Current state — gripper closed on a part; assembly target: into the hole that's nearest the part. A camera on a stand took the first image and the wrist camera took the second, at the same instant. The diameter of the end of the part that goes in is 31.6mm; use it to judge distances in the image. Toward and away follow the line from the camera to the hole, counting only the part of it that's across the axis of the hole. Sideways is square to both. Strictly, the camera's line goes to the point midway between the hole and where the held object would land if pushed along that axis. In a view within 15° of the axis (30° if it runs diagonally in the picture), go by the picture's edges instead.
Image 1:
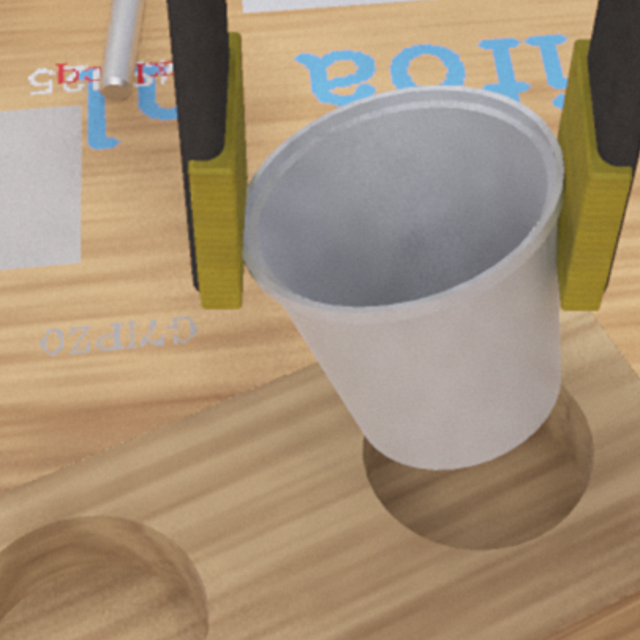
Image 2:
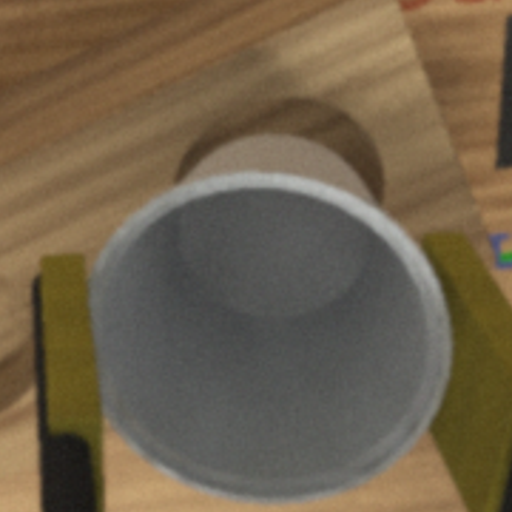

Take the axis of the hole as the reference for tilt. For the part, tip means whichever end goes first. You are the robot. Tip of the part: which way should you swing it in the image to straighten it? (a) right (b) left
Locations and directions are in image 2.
b
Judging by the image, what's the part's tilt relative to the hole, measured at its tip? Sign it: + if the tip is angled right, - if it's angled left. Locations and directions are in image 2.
9°
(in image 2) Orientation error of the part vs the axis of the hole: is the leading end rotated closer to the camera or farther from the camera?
farther
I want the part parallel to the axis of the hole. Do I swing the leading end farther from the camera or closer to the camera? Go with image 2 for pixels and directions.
closer
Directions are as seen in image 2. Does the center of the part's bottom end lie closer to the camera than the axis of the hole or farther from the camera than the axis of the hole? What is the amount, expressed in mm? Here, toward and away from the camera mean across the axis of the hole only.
3 mm closer
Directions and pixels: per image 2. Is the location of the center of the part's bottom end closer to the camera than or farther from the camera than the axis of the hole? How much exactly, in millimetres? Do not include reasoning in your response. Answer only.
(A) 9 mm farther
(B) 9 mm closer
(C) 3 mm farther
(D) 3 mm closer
D
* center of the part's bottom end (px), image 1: (458, 387)
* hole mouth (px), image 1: (478, 447)
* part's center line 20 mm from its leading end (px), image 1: (429, 293)
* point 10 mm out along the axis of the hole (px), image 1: (480, 411)
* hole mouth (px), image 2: (278, 195)
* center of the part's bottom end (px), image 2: (273, 230)
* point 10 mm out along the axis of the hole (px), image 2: (289, 225)
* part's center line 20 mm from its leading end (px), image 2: (266, 282)
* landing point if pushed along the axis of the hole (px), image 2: (258, 188)
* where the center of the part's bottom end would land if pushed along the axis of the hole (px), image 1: (455, 439)
